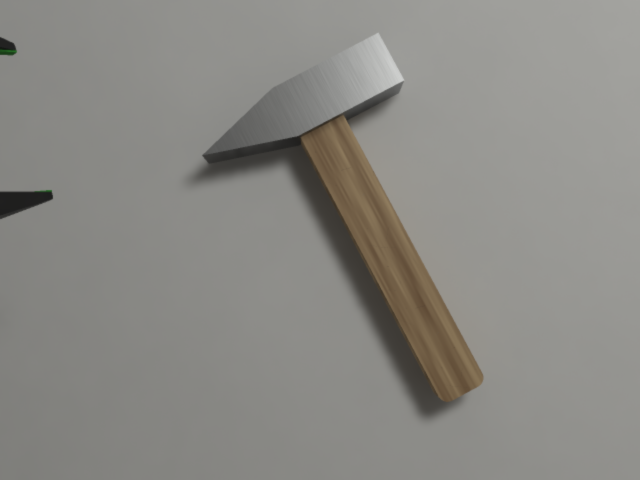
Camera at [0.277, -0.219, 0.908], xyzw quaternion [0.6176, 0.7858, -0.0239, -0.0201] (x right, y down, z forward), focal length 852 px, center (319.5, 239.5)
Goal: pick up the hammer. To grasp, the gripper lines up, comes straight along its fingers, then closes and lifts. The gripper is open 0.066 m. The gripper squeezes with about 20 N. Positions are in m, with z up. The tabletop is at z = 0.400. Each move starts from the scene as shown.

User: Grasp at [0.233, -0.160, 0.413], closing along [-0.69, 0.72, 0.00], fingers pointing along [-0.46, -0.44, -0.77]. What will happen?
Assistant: A finger hits the hammer on the way in.

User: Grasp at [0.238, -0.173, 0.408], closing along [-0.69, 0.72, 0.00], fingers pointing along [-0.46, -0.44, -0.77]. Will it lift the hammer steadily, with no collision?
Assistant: No
